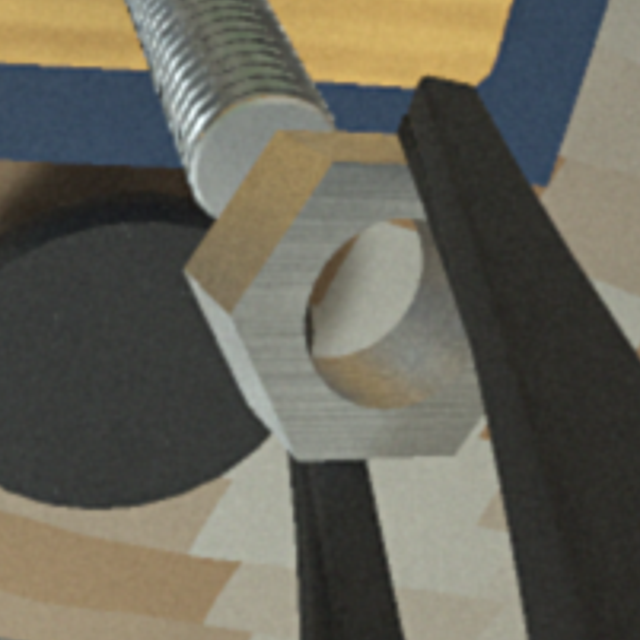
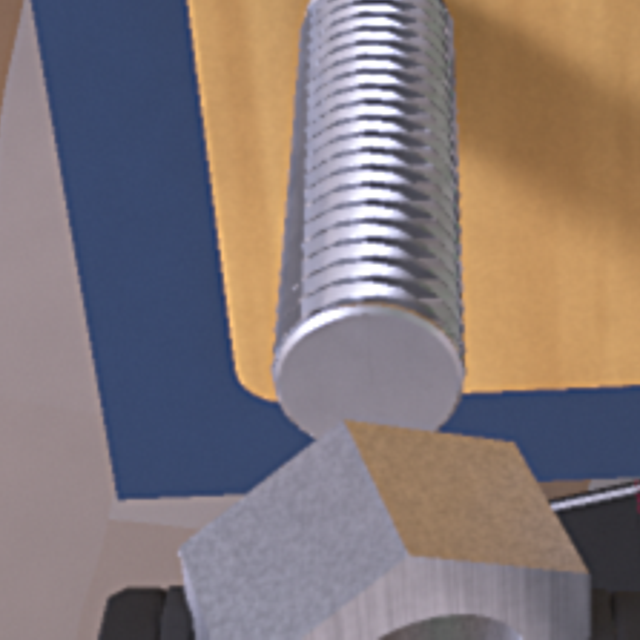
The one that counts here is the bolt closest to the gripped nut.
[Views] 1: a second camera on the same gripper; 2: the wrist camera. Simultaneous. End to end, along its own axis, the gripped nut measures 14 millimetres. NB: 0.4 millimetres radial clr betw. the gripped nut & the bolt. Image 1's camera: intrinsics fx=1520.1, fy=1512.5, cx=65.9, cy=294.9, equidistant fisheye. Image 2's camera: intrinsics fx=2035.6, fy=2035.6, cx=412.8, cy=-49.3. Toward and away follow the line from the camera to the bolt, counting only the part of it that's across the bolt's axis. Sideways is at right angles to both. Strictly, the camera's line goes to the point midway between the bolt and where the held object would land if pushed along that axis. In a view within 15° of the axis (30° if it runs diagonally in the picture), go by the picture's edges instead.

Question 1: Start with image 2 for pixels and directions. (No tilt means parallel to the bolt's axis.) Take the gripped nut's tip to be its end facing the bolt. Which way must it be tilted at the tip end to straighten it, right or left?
right

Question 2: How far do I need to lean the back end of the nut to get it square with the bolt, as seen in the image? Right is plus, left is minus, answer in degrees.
-20°

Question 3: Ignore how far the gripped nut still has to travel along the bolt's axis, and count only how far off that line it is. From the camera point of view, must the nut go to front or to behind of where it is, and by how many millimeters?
To front, 3.1 mm

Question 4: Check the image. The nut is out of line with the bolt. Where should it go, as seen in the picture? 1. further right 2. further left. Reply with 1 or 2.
1
